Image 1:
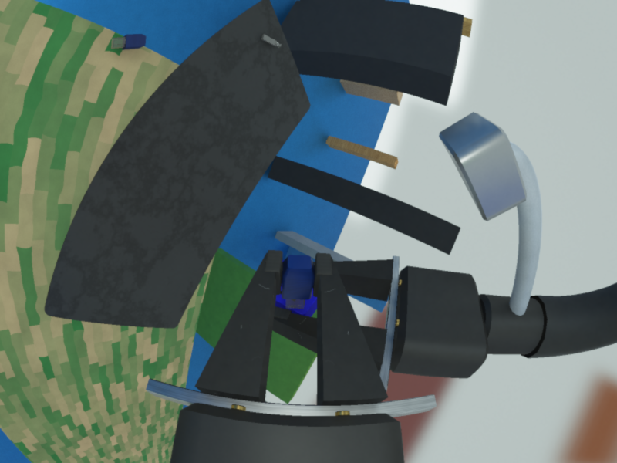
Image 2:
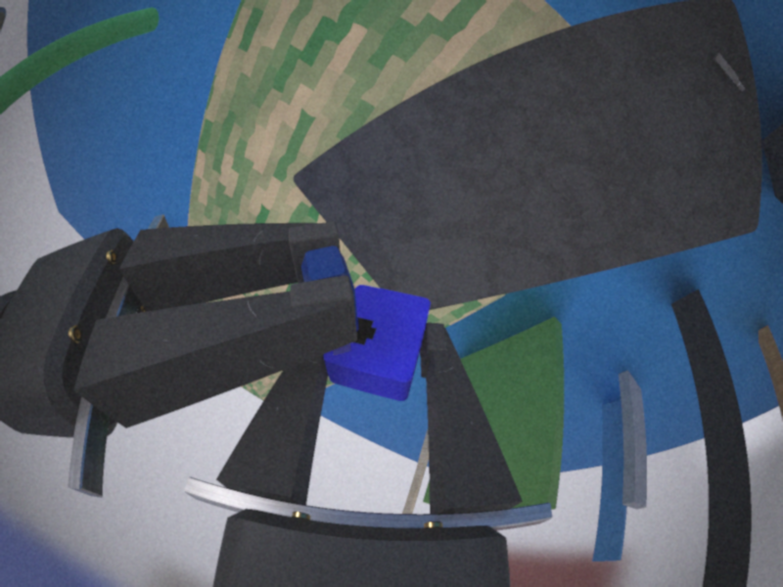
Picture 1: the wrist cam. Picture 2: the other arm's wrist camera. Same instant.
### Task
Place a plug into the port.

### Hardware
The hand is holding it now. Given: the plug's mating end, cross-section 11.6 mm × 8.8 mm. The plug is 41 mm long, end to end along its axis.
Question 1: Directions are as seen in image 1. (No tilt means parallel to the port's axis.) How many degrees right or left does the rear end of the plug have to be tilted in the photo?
2° left.

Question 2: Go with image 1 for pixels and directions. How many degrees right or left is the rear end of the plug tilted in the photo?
2° right.

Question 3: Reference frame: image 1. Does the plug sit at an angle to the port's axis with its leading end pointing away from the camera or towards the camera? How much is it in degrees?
away, 1°

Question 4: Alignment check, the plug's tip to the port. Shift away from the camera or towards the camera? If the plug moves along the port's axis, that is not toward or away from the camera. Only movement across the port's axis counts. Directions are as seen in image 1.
away

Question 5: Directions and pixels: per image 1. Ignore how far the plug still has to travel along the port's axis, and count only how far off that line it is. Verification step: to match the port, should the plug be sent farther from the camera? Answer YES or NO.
YES

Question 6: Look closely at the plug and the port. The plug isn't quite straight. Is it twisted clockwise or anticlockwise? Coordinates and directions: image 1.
anticlockwise

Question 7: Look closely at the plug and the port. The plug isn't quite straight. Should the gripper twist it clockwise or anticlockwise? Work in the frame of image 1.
clockwise

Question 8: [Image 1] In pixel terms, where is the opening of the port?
[289, 293]

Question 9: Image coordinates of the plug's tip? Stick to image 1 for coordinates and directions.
[294, 304]

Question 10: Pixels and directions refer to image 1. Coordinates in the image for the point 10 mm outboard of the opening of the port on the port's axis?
[290, 284]

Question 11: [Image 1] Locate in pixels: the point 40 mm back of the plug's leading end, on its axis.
[299, 262]

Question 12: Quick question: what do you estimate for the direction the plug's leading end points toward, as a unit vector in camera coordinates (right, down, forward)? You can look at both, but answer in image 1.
[-0.10, 0.76, 0.64]

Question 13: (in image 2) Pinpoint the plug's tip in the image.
[338, 340]

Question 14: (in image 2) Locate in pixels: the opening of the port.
[360, 330]

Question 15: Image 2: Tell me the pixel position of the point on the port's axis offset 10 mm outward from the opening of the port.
[359, 314]

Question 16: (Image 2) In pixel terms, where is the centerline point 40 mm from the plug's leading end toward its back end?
[324, 263]

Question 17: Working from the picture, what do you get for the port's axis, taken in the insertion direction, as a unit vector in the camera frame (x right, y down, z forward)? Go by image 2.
[-0.03, 0.68, 0.73]

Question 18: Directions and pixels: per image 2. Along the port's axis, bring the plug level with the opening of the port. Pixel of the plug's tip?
[339, 341]

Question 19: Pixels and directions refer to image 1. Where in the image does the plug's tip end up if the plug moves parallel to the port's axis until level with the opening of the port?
[294, 304]

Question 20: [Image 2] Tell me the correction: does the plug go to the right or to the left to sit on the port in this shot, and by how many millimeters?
To the right, 9 millimeters

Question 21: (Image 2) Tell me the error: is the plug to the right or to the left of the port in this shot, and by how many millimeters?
To the left, 9 millimeters
